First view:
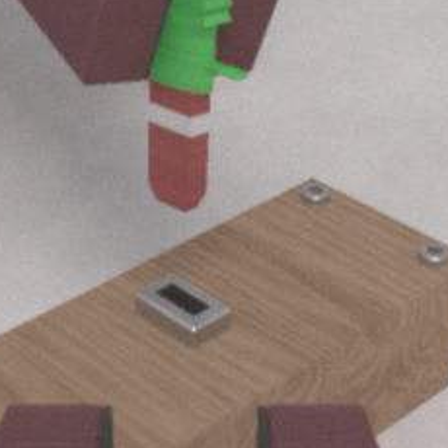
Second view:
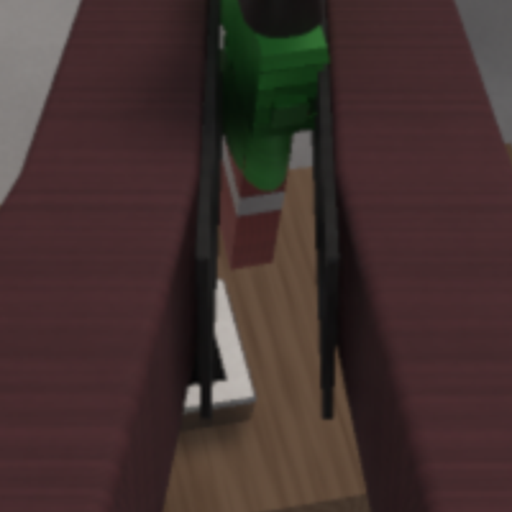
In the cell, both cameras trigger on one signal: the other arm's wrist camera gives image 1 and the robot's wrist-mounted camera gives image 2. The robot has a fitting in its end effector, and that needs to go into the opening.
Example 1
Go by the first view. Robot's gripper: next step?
Tilt the fitting's rear end 7 degrees towards the camera, pivoting on its tip. Move the fitting 1.5 mm right and 0.9 mm away from the camera. Then slide it straight in.

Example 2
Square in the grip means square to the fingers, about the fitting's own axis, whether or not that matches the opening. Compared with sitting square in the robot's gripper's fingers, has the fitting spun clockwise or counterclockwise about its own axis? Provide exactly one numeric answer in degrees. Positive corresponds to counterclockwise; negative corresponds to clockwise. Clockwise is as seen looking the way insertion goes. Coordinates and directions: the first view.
13
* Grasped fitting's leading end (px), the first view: (176, 203)
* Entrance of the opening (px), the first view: (182, 299)
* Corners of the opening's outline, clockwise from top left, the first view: (154, 292), (172, 282), (211, 306), (193, 316)
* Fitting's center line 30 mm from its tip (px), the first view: (181, 5)
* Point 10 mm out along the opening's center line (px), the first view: (184, 247)
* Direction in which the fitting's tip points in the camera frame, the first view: [-0.02, 0.84, 0.55]
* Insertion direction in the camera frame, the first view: [-0.02, 0.76, 0.65]
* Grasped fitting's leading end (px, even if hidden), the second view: (238, 236)
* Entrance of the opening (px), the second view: (197, 342)
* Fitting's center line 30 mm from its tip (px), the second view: (263, 47)
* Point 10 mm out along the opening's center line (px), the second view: (208, 286)
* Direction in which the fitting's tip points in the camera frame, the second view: [-0.06, 0.60, 0.80]
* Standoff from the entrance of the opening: 18.5 mm
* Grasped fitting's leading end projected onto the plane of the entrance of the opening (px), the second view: (214, 343)
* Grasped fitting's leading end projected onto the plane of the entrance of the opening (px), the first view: (173, 302)
